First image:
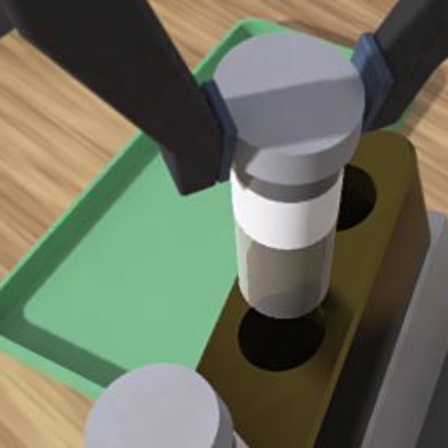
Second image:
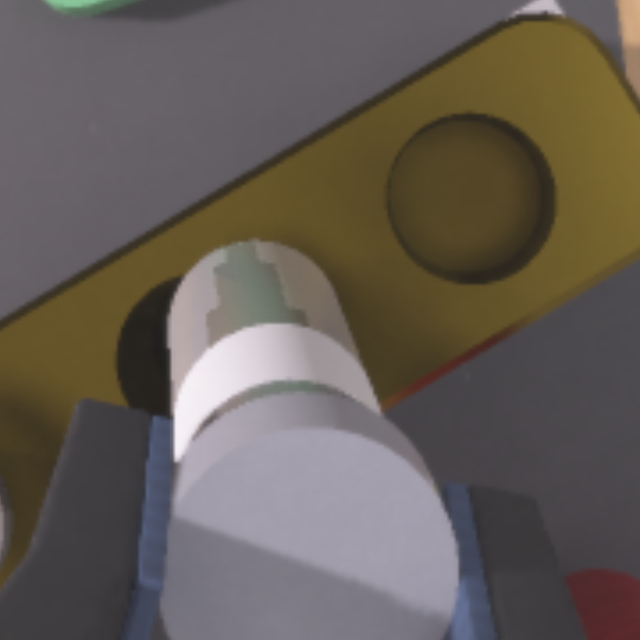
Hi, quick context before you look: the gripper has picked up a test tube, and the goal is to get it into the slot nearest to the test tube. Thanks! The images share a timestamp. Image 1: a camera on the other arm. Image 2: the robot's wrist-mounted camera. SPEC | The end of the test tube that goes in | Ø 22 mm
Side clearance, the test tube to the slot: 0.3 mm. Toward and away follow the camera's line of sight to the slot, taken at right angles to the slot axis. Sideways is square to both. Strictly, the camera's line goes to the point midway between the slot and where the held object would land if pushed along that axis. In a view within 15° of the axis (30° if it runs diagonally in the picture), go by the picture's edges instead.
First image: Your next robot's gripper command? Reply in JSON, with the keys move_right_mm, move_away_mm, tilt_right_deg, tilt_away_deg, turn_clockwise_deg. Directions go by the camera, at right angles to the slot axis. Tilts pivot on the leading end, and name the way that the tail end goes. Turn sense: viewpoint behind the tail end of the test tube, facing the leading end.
{"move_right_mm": -6.4, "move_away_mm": -7.5, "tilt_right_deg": -12, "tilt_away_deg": 10, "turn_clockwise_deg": 0}
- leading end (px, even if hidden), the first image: (284, 280)
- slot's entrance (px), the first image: (281, 330)
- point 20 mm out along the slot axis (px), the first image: (260, 293)
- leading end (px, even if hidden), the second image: (254, 323)
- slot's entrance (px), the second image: (199, 360)
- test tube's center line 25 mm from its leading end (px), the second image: (268, 387)
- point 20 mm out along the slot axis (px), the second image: (180, 376)
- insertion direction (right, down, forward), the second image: [0.09, 0.15, 0.98]
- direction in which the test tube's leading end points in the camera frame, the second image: [-0.06, -0.06, 1.00]
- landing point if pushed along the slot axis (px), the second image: (260, 317)
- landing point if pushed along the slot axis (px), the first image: (292, 297)

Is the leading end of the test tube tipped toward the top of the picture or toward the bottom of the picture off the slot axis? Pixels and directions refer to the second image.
up

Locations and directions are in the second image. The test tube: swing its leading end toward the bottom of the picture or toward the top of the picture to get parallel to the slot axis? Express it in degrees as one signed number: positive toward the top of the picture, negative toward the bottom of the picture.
-12.2
